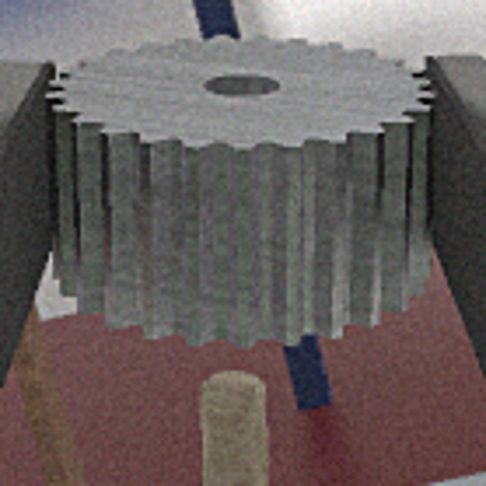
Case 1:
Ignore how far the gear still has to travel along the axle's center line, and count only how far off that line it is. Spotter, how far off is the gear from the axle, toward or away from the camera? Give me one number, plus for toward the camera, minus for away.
+2.4 mm
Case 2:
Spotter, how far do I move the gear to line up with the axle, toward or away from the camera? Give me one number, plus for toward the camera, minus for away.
-2.4 mm
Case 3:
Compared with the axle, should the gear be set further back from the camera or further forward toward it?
Further back
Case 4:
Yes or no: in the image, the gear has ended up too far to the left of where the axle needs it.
No
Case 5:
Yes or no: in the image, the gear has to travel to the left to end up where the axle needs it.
Yes
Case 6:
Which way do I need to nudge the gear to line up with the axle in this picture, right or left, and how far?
Left, 1.0 mm
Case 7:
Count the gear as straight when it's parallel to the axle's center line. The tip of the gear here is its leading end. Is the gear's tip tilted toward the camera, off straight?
No.
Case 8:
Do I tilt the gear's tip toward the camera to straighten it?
Yes.
